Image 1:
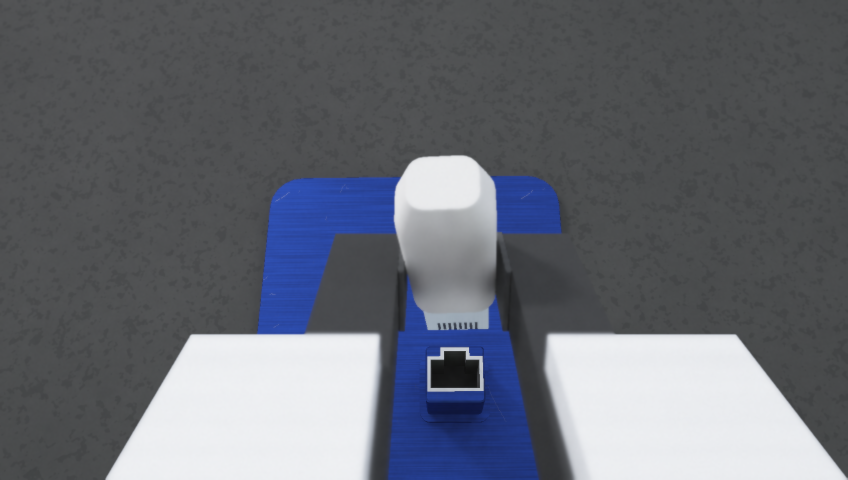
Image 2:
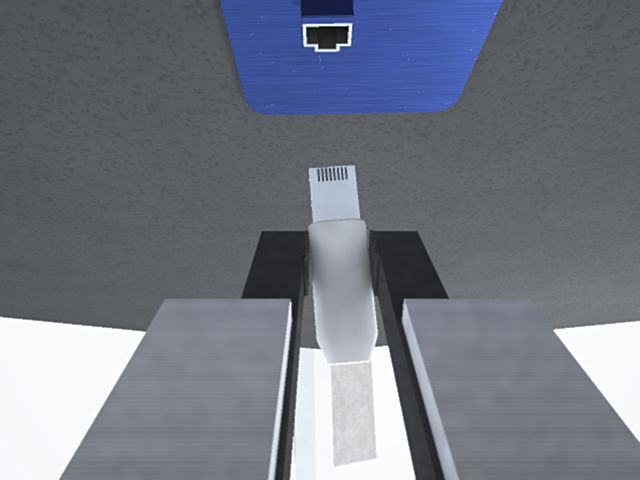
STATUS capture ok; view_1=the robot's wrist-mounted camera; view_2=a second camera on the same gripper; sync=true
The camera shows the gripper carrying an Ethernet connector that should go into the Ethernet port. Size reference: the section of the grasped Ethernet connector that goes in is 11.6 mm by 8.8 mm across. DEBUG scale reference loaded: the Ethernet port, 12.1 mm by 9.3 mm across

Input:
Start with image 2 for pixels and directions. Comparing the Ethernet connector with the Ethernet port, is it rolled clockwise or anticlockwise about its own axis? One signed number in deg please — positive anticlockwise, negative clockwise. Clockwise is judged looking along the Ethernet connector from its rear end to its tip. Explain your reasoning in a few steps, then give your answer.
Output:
Across its tip, its midline runs from (309,173) to (353,169)
Matched to the Ethernet port, that would run from (309,173) to (353,169)
So it's rolled about 0°
So: 0

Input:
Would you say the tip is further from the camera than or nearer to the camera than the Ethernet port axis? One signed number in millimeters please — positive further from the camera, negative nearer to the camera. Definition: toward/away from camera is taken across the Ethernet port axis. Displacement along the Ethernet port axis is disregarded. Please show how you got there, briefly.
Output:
Image 2: tip at (331,171), Ethernet port at (327,35)
Image 1: tip at (457,313), Ethernet port at (455,373)
Let g be the gap along the axis, d the offset away from image 2's camera, and s the offset to the right in image 2
s ≈ 0.0 mm
In image 2 it looks 32.6 mm out along the axis: 0.74 g + 0.67 d = 32.6
In image 1 it looks 11.4 mm out along the axis: 0.24 g + 0.97 d - 0.1 s = 11.4
Solving: g = 43.1 mm, d = 1.1 mm
So: +1.1

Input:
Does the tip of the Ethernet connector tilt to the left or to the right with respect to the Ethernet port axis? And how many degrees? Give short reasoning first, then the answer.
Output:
Tip at (331,171)
30 mm back along its center line: (341,284)
If it were straight, that would be at (334,284)
The difference has a component of 7.1 px to the right
At about 4.14 px/mm, that's 7.1 / 4.14 = 1.7 mm
Its rear end leans asin(1.7 / 30) = 3° that way, so its tip points to the left
So: 3 degrees left

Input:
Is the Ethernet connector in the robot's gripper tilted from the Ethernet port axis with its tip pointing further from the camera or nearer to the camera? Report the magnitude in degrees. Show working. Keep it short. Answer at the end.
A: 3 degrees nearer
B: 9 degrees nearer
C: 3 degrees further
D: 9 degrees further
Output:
Tip at (331,171)
30 mm back along its center line: (341,284)
If it were straight, that would be at (334,284)
The difference has a component of 1.3 px further from the camera
At about 0.95 px/mm, that's 1.3 / 0.95 = 1.4 mm
Its rear end leans asin(1.4 / 30) = 3° that way, so its tip points nearer to the camera
So: A
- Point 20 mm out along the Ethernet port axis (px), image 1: (456,351)
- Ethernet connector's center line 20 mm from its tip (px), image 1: (452,271)
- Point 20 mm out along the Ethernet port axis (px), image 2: (329,94)
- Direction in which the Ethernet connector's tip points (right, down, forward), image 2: [-0.08, -0.96, 0.28]
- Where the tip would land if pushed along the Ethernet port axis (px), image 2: (327,38)
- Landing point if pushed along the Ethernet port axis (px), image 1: (455,368)

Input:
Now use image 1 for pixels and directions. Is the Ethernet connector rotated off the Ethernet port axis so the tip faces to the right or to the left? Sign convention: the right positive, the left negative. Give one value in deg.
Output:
+3

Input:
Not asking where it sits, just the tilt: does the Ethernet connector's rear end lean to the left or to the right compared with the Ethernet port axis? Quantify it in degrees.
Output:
3 degrees left
